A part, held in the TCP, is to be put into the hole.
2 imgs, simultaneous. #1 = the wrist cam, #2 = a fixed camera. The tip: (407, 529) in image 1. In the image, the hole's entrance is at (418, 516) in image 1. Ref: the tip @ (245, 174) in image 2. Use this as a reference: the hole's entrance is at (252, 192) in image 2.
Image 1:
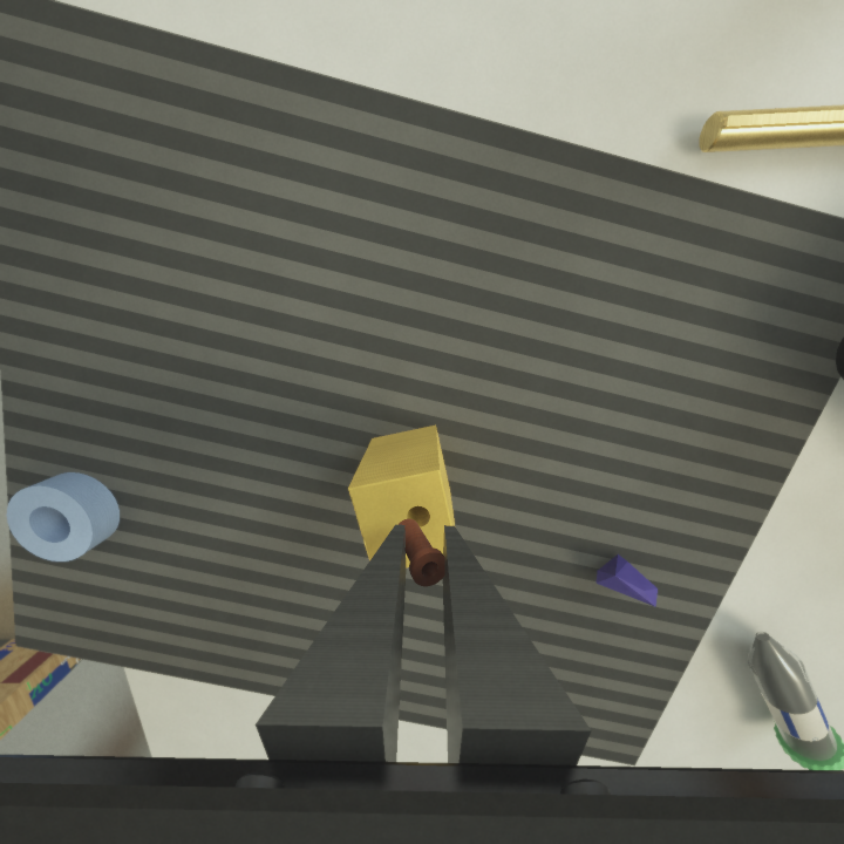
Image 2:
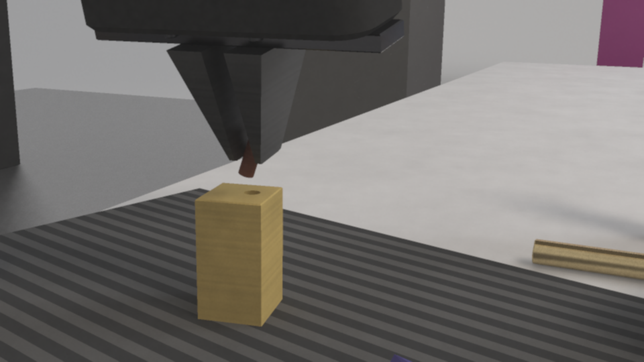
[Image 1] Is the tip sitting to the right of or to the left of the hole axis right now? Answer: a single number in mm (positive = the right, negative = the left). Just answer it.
-3
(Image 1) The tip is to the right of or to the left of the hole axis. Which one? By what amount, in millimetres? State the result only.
left, 3 mm
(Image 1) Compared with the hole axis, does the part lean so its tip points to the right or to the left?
left
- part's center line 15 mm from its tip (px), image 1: (425, 562)
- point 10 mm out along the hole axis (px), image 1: (417, 535)
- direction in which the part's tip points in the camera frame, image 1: [-0.31, -0.24, 0.92]
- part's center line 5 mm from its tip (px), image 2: (249, 162)
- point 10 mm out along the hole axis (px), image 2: (252, 167)
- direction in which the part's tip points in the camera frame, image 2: [-0.31, 0.88, 0.36]
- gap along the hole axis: 7 mm
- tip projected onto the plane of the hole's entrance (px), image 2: (246, 191)
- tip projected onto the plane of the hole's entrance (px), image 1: (408, 516)
